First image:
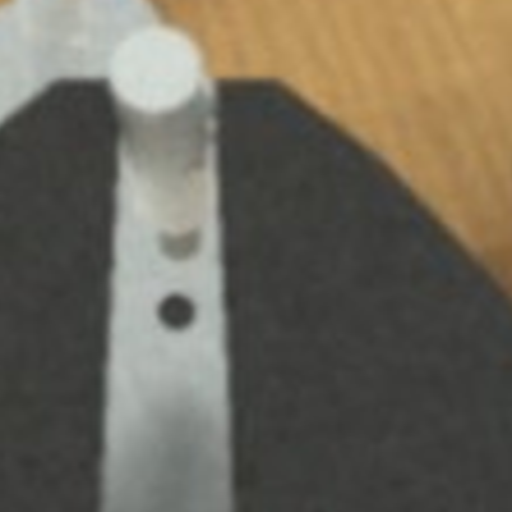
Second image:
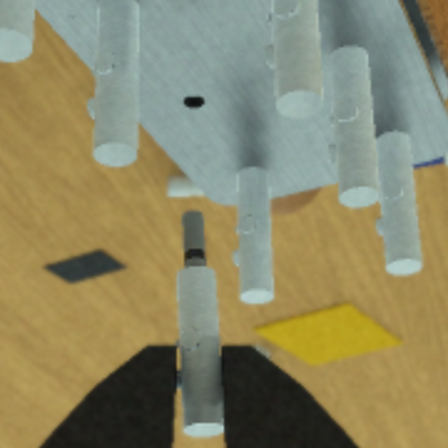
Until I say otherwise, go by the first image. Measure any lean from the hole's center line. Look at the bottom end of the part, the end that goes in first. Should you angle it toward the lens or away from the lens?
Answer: toward
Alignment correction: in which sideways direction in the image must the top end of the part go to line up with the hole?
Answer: Right
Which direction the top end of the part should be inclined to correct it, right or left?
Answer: It should be inclined to the right.
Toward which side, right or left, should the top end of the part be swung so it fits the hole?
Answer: right
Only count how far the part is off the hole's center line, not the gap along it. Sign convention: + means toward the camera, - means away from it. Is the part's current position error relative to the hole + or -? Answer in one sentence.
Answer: The error is +.
